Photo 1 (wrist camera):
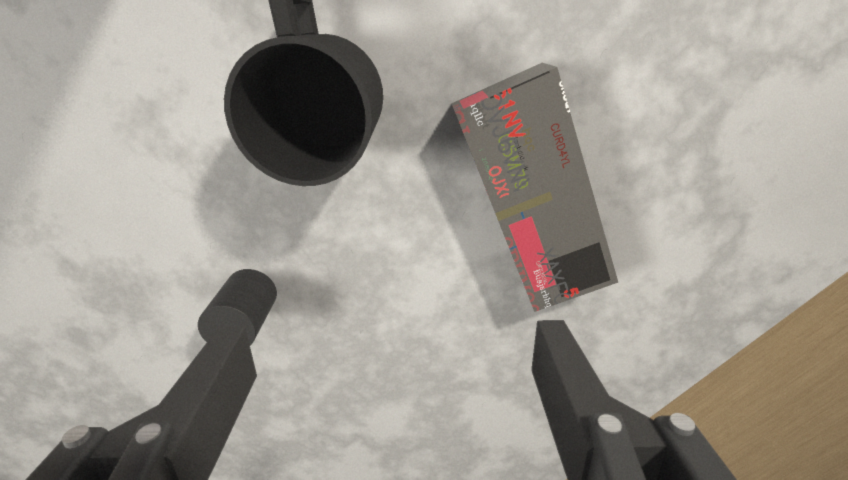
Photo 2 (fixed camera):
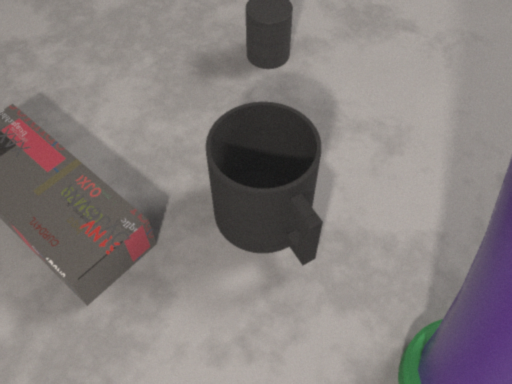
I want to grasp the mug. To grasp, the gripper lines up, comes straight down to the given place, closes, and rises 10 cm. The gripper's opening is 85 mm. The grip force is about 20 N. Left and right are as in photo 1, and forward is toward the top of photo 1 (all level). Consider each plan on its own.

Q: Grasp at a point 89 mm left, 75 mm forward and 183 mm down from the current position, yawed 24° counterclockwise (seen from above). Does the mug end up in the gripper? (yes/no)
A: yes

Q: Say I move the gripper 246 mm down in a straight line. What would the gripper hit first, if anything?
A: The mug

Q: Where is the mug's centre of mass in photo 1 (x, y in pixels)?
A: [315, 93]

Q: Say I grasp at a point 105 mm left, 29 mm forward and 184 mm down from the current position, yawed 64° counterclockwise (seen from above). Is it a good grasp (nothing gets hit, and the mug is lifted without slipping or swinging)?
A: No

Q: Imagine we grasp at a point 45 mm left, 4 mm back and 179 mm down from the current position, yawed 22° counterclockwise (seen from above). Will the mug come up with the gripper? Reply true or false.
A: false

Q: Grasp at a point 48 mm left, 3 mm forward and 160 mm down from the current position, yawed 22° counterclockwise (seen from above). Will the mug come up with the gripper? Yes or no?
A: No
